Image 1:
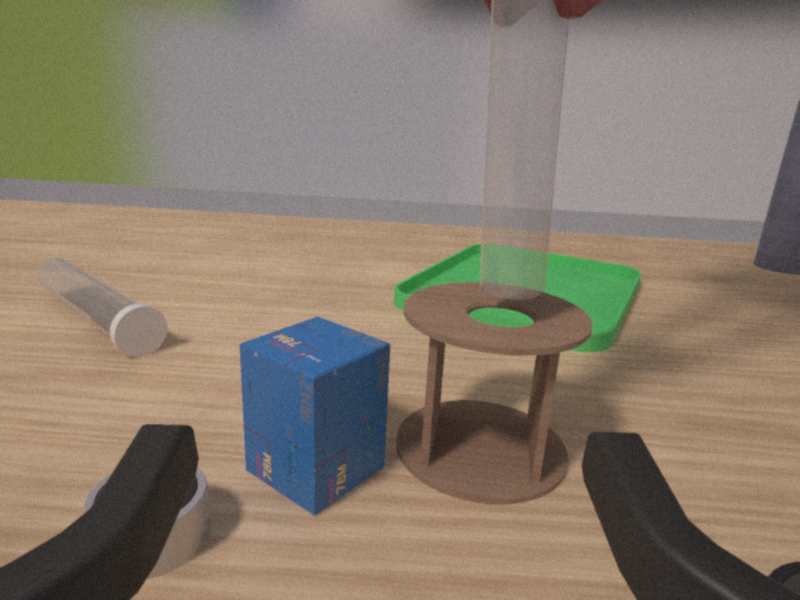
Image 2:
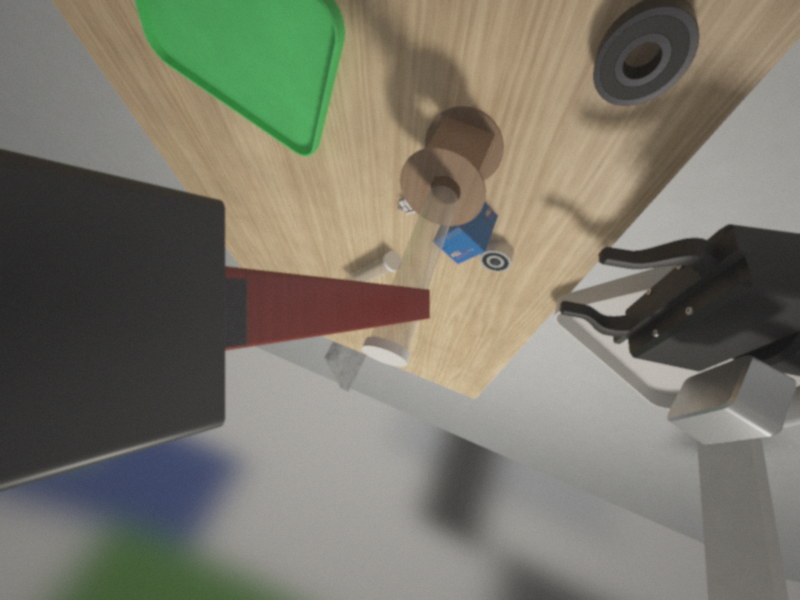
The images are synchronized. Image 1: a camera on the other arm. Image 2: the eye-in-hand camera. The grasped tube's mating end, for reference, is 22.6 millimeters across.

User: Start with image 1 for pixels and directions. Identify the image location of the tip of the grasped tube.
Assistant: (511, 289)

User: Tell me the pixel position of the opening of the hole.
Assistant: (501, 313)

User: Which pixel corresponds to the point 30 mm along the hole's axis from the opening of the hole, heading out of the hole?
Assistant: (510, 232)

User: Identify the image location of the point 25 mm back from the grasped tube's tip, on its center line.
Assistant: (516, 220)

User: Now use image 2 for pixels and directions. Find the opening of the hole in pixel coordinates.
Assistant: (444, 190)

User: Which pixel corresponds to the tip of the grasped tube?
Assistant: (442, 197)

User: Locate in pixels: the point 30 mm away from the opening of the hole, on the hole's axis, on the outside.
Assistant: (431, 216)

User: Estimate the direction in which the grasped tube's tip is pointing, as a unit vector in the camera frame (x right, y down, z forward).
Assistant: [0.32, -0.84, 0.44]

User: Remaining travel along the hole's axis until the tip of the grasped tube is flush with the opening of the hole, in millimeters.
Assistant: 10.2 mm

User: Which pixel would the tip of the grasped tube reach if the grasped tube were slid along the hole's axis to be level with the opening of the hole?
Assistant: (447, 188)

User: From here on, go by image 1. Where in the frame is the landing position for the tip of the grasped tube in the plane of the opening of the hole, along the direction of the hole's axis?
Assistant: (508, 315)

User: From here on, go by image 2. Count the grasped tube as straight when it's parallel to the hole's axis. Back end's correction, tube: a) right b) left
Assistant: b

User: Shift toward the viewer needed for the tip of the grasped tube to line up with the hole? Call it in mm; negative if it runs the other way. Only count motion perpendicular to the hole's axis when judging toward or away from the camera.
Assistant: -2.8

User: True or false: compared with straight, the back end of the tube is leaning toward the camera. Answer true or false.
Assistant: false
